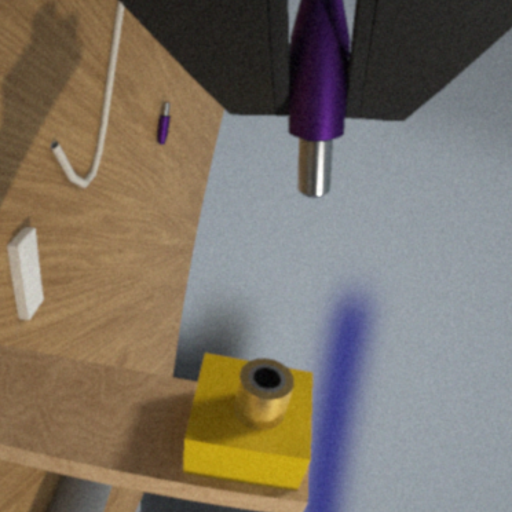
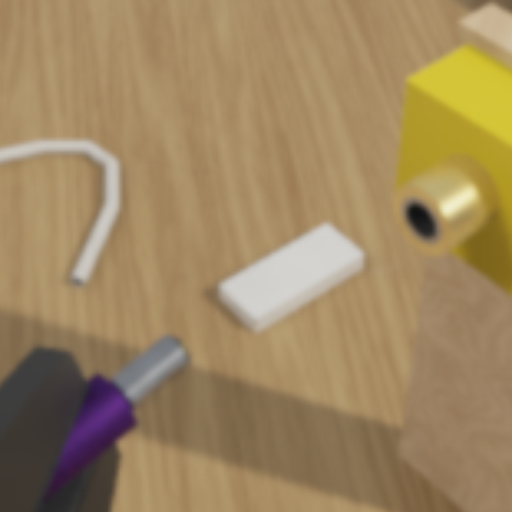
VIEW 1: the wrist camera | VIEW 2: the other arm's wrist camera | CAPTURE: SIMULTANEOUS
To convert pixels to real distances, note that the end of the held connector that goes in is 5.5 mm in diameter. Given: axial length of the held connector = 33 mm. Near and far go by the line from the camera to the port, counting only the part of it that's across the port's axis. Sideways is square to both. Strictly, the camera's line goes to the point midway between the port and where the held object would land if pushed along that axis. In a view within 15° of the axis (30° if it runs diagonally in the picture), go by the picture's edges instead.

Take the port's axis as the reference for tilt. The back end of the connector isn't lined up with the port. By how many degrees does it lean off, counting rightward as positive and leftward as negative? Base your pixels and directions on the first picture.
-11.6°
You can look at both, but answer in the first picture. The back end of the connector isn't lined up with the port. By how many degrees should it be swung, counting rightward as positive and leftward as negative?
+11.6°
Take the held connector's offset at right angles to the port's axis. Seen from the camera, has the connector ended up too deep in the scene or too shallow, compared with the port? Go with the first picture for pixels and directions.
Too deep
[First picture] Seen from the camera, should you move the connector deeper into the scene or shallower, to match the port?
Shallower
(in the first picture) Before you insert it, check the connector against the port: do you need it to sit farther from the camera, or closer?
Closer
